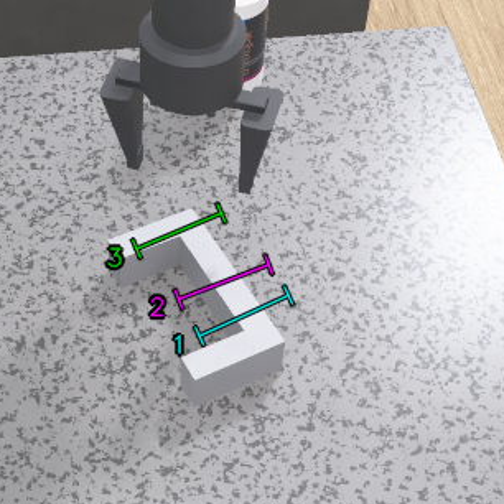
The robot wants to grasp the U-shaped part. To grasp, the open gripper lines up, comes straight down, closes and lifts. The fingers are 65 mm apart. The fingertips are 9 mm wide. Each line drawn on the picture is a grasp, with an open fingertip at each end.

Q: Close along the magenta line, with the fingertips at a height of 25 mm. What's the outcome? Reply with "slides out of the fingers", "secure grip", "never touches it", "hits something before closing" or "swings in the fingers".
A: secure grip
